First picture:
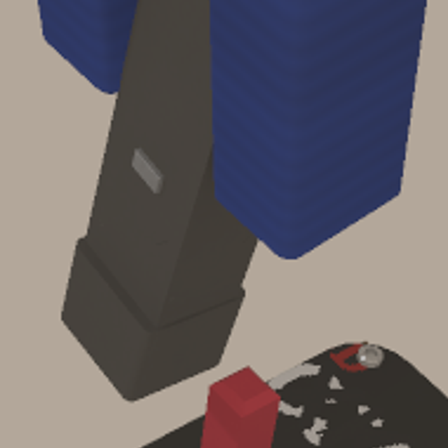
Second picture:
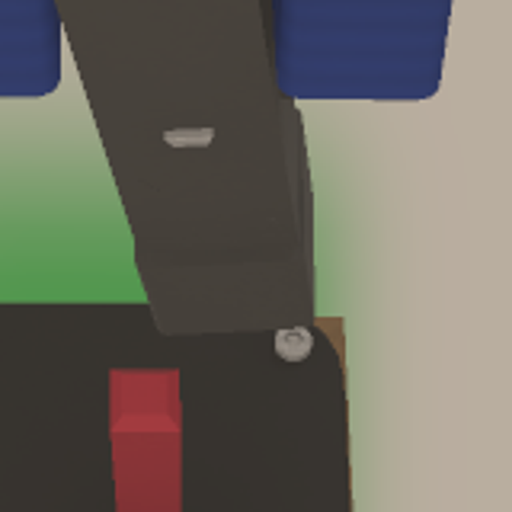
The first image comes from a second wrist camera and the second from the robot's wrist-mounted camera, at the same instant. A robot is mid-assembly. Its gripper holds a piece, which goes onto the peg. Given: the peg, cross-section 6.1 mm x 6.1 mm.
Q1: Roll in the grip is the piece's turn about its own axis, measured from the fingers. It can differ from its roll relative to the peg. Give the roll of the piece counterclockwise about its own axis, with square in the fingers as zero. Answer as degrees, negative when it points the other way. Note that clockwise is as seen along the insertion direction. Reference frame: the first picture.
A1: -1
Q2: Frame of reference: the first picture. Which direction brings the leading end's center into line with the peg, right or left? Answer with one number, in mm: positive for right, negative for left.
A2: 12.7
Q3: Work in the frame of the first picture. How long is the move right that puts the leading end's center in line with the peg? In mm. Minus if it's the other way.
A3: 12.7
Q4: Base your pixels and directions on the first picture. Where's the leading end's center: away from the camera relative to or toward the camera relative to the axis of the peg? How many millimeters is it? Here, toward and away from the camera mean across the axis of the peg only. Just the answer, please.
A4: toward, 1.1 mm
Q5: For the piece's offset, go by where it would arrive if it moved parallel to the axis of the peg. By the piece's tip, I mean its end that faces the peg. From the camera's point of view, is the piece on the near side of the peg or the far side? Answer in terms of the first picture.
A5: The near side.
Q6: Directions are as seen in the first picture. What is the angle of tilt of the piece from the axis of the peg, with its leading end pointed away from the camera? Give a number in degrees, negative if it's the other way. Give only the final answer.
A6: 4
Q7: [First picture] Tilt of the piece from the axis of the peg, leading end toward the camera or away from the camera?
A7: away
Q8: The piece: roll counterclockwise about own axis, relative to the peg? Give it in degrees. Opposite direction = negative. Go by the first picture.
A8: -1
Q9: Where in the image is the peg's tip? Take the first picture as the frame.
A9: [246, 384]
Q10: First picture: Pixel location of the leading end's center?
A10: [140, 341]
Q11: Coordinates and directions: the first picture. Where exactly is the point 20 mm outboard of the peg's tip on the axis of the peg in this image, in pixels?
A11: [268, 251]
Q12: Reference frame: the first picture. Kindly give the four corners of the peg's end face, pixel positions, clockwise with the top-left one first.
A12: [222, 381], [248, 368], [269, 388], [244, 402]
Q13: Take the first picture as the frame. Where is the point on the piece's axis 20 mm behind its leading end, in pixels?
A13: [179, 210]
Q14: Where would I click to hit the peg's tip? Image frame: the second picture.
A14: [144, 394]
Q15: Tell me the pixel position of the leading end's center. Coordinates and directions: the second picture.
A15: [235, 260]
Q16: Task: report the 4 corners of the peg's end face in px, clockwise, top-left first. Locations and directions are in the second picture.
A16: [121, 373], [167, 374], [168, 414], [122, 414]
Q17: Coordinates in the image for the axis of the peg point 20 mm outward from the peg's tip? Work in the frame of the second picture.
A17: [139, 265]
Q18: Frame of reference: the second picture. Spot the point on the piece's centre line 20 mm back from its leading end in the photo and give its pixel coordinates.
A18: [204, 126]
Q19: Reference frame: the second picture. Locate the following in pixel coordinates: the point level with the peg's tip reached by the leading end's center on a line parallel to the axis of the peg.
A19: [233, 294]
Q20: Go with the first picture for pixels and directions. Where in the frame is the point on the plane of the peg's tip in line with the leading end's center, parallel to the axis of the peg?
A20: [138, 375]
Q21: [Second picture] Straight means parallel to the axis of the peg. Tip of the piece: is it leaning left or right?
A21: Right.
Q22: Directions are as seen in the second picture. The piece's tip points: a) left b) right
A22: b
